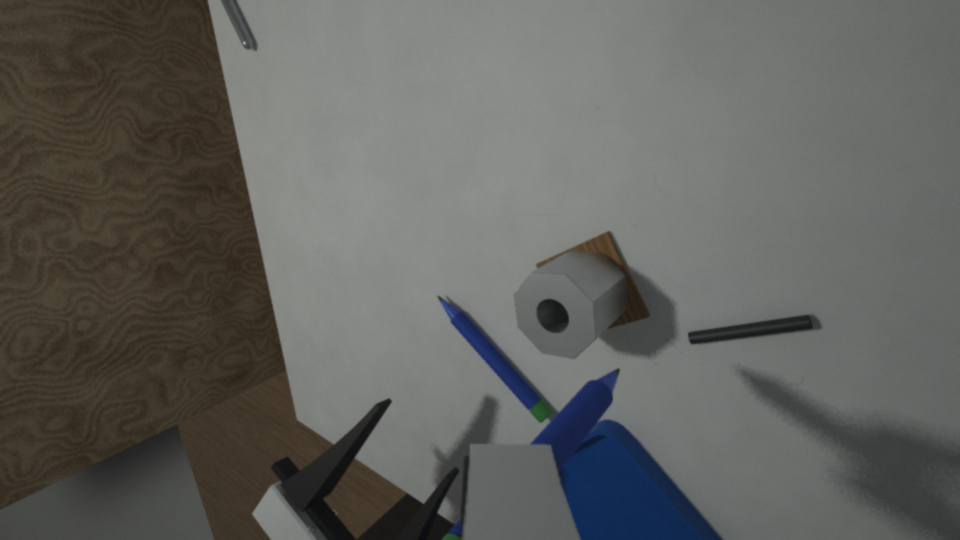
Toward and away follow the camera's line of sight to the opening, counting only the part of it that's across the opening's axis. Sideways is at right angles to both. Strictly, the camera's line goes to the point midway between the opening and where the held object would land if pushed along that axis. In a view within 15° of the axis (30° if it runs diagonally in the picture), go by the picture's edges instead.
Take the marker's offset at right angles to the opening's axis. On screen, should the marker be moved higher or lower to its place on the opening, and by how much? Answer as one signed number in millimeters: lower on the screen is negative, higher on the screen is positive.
+35.2 mm
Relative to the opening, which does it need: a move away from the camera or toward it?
away
